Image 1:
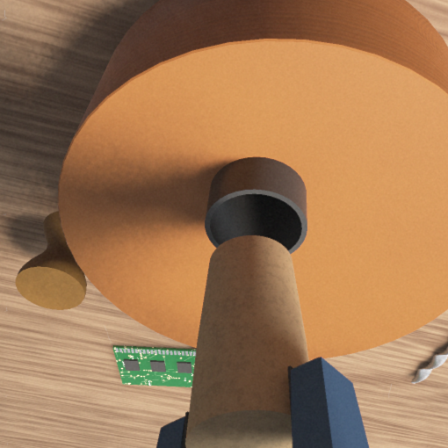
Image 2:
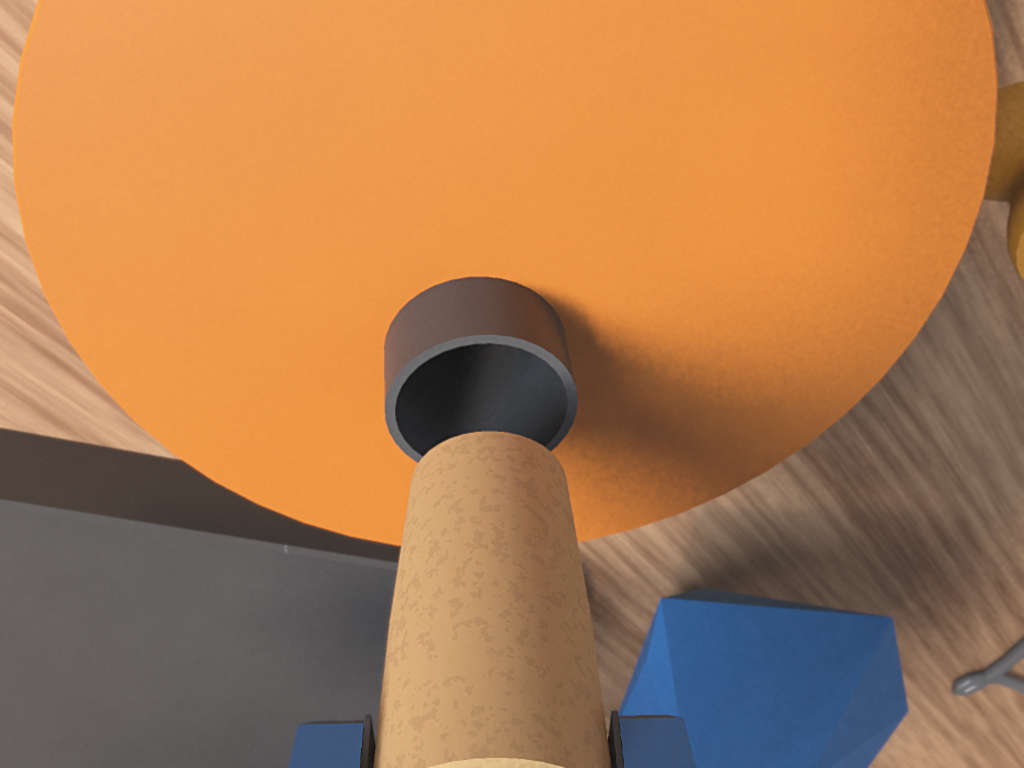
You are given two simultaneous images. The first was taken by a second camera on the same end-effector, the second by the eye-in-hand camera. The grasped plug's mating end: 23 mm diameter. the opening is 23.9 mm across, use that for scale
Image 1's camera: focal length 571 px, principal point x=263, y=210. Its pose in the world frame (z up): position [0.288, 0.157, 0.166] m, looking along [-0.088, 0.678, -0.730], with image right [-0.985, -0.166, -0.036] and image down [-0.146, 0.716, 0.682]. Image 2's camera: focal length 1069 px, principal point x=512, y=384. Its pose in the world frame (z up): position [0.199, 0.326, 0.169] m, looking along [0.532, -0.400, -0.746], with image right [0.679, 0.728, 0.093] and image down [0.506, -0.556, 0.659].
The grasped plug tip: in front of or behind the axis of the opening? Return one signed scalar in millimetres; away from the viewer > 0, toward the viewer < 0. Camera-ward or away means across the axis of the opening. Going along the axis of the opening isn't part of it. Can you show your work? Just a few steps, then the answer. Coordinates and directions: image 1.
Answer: Image 1: tip at x=250, y=265, opening at x=255, y=228
Image 2: tip at x=489, y=487, opening at x=481, y=410
Let g be the gap along the axis, d the offset away from image 1's camera, and s the offset to the right in image 1
s ≈ -0.6 mm
In image 1 it looks 9.1 mm out along the axis: 0.71 g + 0.71 d = 9.1
In image 2 it looks 10.1 mm out along the axis: 0.68 g - 0.53 d - 0.51 s = 10.1
Solving: g = 13.7 mm, d = -0.9 mm
So: -0.9
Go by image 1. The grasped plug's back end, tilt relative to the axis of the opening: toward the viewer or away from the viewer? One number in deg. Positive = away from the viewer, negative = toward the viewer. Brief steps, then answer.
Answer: If it were straight, the grasped plug would be seen about 49° from end-on
It's seen about 46° from end-on
Its back end leans 49 - 46 = 3° toward the viewer, so its tip points away from the viewer
So: -3
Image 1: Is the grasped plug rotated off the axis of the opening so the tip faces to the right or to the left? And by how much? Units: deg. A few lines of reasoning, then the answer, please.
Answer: Tip at x=250, y=265
30 mm back along its center line: x=252, y=373
If it were straight, that would be at x=243, y=376
The difference has a component of 8.6 px to the right
At about 4.94 px/mm, that's 8.6 / 4.94 = 1.7 mm
Its back end leans asin(1.7 / 30) = 3° that way, so its tip points to the left
So: 3° left
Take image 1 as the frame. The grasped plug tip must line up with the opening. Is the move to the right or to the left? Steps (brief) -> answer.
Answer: Tip at x=250, y=265, opening at x=255, y=228
Gap along the axis ≈ 13.7 mm
Pushed straight in, it lands at x=253, y=225
Its miss has a component of 2.4 px to the left
Scale that way ≈ 3.85 px/mm
Offset = 2.4 / 3.85 = 0.6 mm
So: right
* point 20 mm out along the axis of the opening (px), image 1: x=252, y=288
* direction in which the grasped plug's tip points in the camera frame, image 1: [-0.02, -0.66, 0.75]
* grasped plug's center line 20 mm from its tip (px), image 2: x=490, y=614
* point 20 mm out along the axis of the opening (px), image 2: x=493, y=519
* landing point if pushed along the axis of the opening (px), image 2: x=481, y=415
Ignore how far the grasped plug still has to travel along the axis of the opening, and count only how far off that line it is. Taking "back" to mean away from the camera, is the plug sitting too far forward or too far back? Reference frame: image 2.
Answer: too far back
